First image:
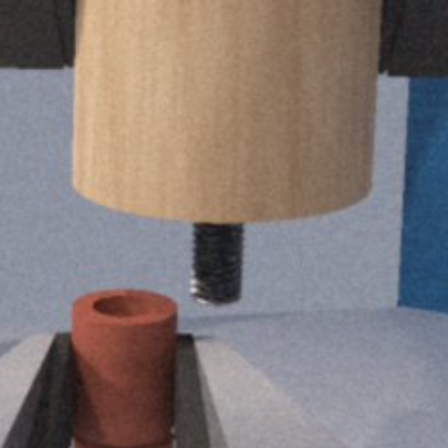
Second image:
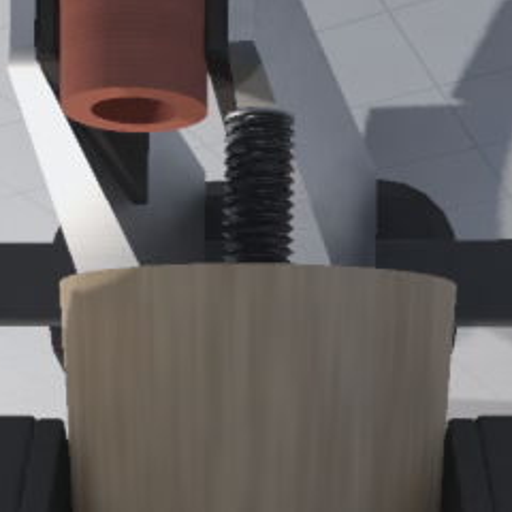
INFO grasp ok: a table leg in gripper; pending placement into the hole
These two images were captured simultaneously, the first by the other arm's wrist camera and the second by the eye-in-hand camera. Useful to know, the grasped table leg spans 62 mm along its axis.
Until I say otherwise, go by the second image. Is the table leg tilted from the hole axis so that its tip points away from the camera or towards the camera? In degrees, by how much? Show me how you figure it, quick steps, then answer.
If it were straight, the table leg would be seen about 73° from end-on
It's seen about 75° from end-on
Its rear end leans 75 - 73 = 2° away from the camera, so its tip points towards the camera
Answer: towards, 2°
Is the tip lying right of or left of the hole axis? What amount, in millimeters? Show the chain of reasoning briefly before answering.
Tip at (259, 115), hole at (135, 111)
Gap along the axis ≈ 0.8 mm
Pushed straight in, it lands at (259, 105)
Its miss has a component of 124.3 px right
Scale that way ≈ 12.1 px/mm
Offset = 124.3 / 12.1 = 10.3 mm
Answer: right, 10.3 mm
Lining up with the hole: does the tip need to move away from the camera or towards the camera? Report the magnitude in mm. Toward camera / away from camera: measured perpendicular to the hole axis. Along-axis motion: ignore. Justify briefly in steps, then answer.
The second image: tip at (259, 115), hole at (135, 111)
The first image: tip at (216, 297), hole at (124, 305)
Let g be the gap along the axis, d the offset away from the second image's camera, and s the offset to the right in the second image
s ≈ 10.3 mm
In the second image it looks 0.0 mm out along the axis: 0.96 g + 0.29 d - 0.02 s = 0.0
In the first image it looks 1.0 mm out along the axis: 0.94 g - 0.33 d - 0.05 s = 1.0
Solving: g = 0.9 mm, d = -2.1 mm
Answer: away, 2.1 mm
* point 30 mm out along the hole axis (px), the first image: (127, 33)
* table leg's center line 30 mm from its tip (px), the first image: (226, 26)
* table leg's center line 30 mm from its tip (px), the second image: (256, 480)
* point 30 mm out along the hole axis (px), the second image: (137, 470)
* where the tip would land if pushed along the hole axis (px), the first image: (215, 304)
